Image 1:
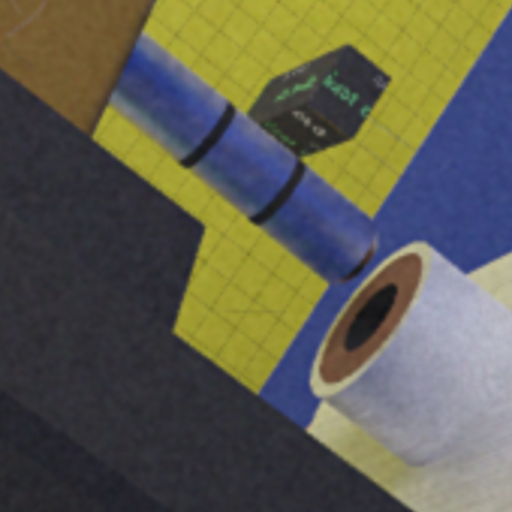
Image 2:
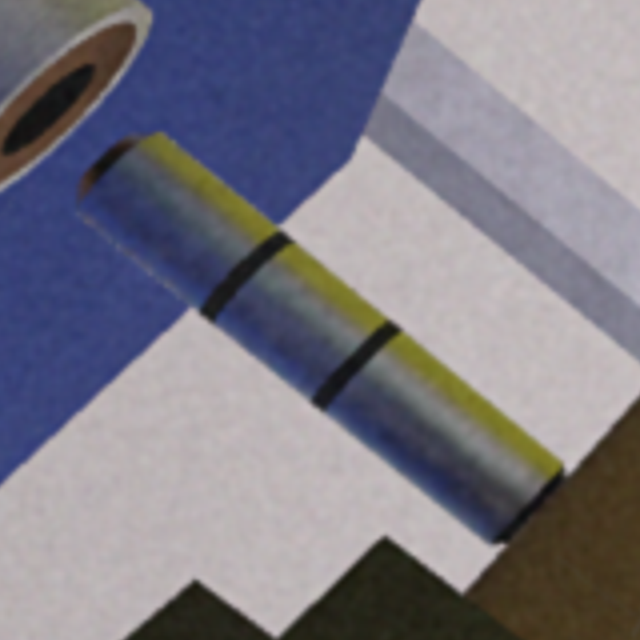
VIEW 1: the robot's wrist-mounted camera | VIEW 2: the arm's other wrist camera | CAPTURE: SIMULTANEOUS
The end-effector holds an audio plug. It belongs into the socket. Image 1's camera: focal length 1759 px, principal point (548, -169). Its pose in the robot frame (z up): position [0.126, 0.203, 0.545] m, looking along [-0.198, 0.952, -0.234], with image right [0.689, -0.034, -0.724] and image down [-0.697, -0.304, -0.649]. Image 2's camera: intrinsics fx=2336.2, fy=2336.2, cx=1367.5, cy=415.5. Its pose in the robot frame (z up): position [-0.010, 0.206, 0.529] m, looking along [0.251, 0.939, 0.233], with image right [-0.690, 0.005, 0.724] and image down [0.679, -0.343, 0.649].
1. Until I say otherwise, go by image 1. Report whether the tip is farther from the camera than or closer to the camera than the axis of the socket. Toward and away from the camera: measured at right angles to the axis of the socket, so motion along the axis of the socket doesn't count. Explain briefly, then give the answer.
Image 1: tip at (360, 259), socket at (371, 317)
Image 2: tip at (106, 162), socket at (48, 108)
Let g be the gap along the axis, d the offset away from image 1's camera, and s the offset downward in image 1
s ≈ -3.1 mm
In image 1 it looks 3.6 mm out along the axis: 0.95 g + 0.33 d = 3.6
In image 2 it looks 0.3 mm across the axis (down is positive): -0.83 d - 0.55 s = 0.3
Solving: g = 3.2 mm, d = 1.7 mm
=> Farther
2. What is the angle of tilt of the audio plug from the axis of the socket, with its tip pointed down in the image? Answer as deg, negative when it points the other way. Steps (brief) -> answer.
Tip at (360, 259)
20 mm back along its center line: (177, 110)
If it were straight, that would be at (175, 113)
The difference has a component of 3.0 px up in the image
At about 12.77 px/mm, that's 3.0 / 12.77 = 0.2 mm
Its tail end leans asin(0.2 / 20) = 1° that way, so its tip points down in the image
=> 1
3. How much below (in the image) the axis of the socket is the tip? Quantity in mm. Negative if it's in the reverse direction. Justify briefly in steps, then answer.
Tip at (360, 259), socket at (371, 317)
Gap along the axis ≈ 3.2 mm
Pushed straight in, it lands at (389, 282)
Its miss has a component of 38.9 px up in the image
Scale that way ≈ 12.44 px/mm
Offset = 38.9 / 12.44 = 3.1 mm
=> -3.1
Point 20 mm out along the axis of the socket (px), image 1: (184, 171)
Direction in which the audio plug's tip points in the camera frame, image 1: [0.71, 0.66, 0.24]
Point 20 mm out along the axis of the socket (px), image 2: (356, 353)
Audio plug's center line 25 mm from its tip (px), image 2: (470, 458)
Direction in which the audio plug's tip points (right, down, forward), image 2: [-0.71, -0.66, -0.24]
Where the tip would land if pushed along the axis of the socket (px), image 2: (56, 123)
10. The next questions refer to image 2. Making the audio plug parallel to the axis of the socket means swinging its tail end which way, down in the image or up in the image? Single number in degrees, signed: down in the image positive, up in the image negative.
-1
